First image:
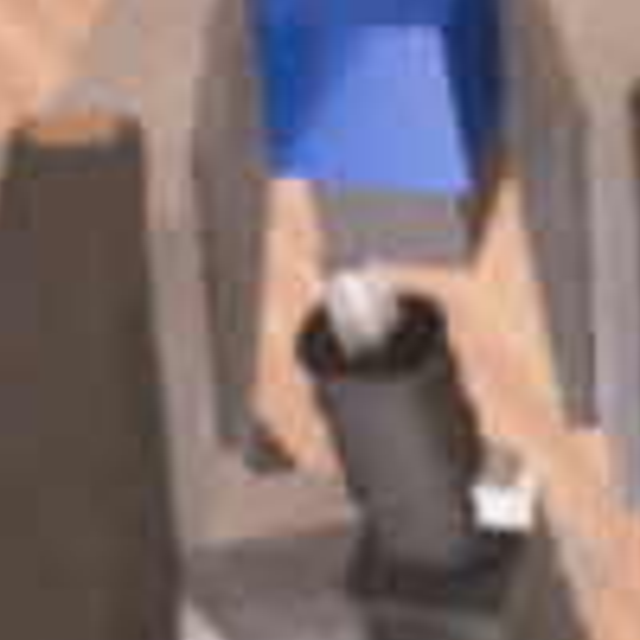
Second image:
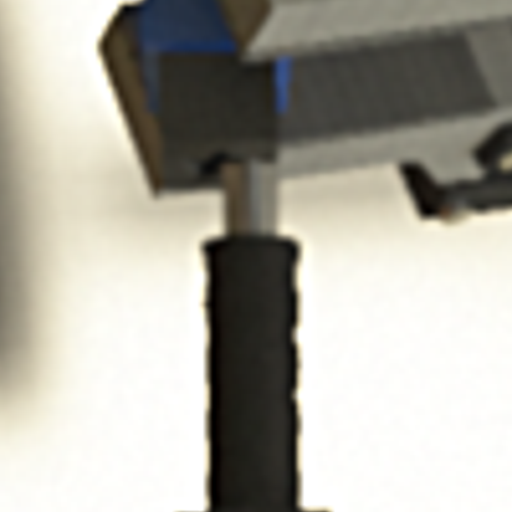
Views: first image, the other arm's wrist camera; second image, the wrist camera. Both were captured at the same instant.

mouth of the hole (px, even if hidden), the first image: (419, 213)
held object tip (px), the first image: (342, 258)
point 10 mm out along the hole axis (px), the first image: (439, 305)
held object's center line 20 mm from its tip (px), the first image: (404, 430)
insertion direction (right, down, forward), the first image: [-0.15, -0.83, -0.54]
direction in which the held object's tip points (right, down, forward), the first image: [-0.23, -0.82, -0.53]
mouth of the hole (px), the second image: (219, 167)
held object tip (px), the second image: (250, 167)
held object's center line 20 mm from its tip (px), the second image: (252, 374)
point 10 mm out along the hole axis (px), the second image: (223, 263)
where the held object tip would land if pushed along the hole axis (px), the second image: (249, 140)
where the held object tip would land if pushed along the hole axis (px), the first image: (335, 232)

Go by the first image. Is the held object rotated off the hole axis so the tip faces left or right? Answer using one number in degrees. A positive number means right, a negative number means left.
-4.6

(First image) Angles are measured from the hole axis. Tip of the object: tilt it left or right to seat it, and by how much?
Right by 4.6°

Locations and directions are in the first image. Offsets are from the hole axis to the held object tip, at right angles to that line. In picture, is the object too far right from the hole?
No

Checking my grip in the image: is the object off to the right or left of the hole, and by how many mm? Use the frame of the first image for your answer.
Left, 6.6 mm
